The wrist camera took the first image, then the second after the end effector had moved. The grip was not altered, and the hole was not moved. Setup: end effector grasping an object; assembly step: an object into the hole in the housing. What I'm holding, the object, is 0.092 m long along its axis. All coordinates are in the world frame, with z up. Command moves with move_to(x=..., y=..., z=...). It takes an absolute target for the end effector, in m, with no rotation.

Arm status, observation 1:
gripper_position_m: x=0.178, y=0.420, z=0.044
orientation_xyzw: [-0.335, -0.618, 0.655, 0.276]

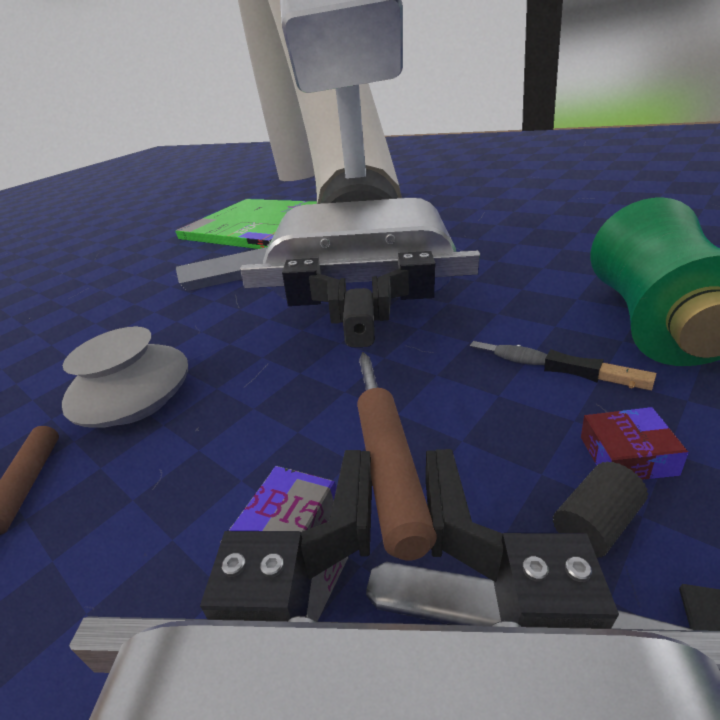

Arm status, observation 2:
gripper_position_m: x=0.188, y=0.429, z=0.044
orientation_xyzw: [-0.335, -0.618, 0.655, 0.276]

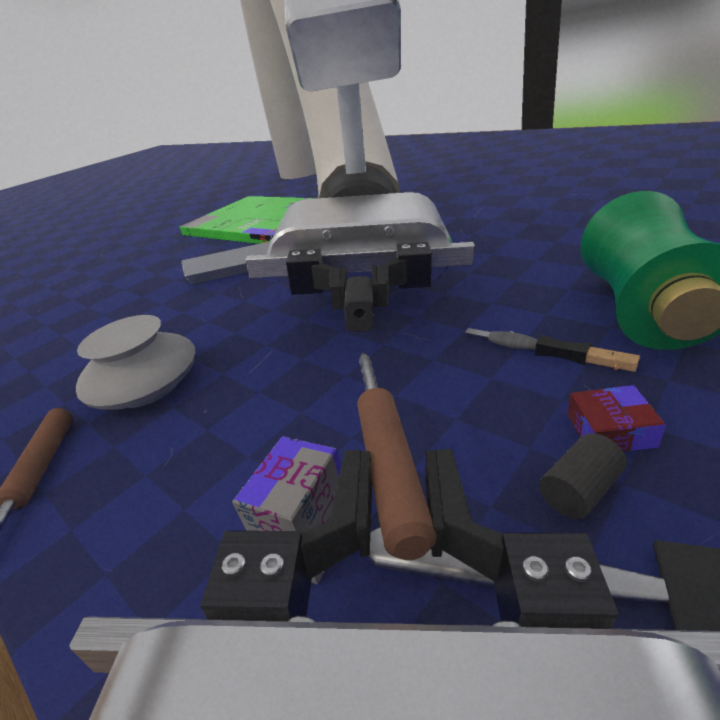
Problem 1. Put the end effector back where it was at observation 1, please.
move_to(x=0.178, y=0.420, z=0.044)
